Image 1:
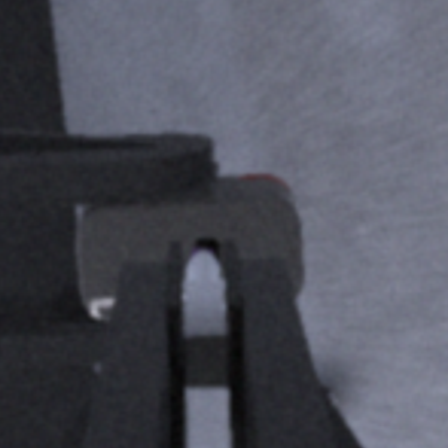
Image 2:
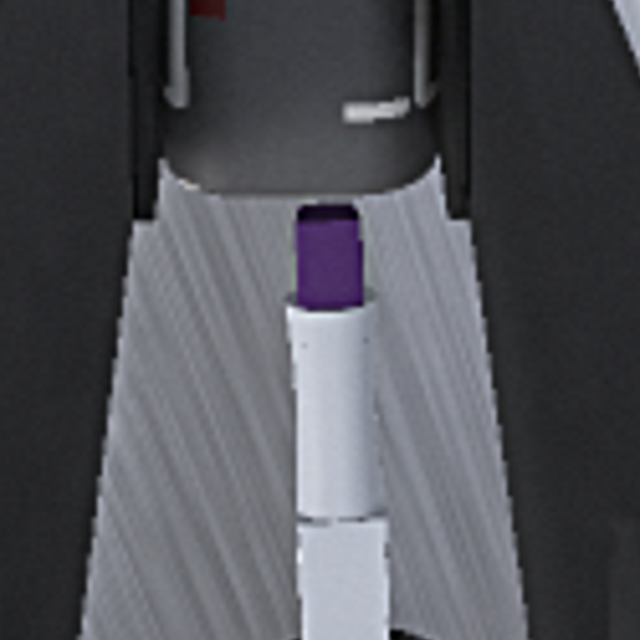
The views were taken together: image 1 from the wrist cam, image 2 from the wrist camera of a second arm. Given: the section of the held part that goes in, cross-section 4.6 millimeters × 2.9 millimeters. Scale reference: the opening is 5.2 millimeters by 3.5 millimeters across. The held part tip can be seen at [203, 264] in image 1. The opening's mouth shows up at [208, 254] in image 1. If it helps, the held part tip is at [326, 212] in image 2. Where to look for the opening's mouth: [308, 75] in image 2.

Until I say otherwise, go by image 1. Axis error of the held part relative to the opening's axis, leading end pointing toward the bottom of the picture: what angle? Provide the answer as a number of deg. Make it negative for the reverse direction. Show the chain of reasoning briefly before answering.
Leading end at [203, 264]
30 mm back along its center line: [205, 318]
If it were straight, that would be at [205, 327]
The difference has a component of 9.2 px toward the top of the picture
At about 8.16 px/mm, that's 9.2 / 8.16 = 1.1 mm
Its rear end leans asin(1.1 / 30) = 2° that way, so its leading end points toward the bottom of the picture
So: 2
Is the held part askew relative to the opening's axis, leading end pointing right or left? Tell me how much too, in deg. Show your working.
Leading end at [203, 264]
30 mm back along its center line: [205, 318]
If it were straight, that would be at [205, 327]
The difference has a component of 0.2 px left
At about 8.49 px/mm, that's 0.2 / 8.49 = 0.0 mm
Its rear end leans asin(0.0 / 30) = 0° that way
So: 0°
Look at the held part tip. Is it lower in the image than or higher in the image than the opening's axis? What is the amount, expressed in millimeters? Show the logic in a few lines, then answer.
Leading end at [203, 264], opening at [208, 254]
Gap along the axis ≈ 9.9 mm
Pushed straight in, it lands at [202, 247]
Its miss has a component of 7.7 px toward the top of the picture
Scale that way ≈ 6.88 px/mm
Offset = 7.7 / 6.88 = 1.1 mm
So: 1.1 mm higher
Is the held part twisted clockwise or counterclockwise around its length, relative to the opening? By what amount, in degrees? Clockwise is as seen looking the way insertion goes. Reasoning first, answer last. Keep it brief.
Across its leading end, its midline runs from [192, 264] to [214, 264]
Matched to the opening, that would run from [192, 265] to [214, 263]
So it's rolled about 2° clockwise
So: 2° clockwise
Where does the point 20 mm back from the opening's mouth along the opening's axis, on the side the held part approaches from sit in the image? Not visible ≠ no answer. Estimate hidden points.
[210, 291]
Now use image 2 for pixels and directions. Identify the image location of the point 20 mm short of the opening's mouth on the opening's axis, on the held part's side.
[310, 337]
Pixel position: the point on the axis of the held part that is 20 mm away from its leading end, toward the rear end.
[338, 465]
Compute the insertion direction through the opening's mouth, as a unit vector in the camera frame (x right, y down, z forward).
[0.00, -0.94, -0.34]
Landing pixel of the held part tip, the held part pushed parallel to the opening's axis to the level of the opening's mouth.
[326, 79]
